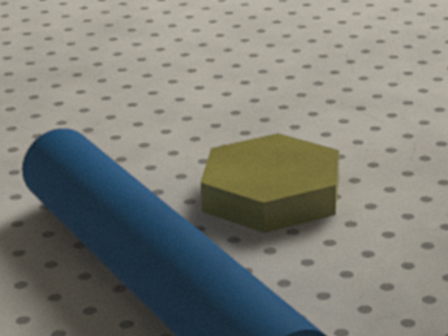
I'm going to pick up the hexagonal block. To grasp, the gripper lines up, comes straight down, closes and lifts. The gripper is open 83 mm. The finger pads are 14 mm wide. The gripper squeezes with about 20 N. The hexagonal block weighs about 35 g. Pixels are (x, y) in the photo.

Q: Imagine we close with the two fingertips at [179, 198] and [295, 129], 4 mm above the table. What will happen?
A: It slips out as the fingers close.
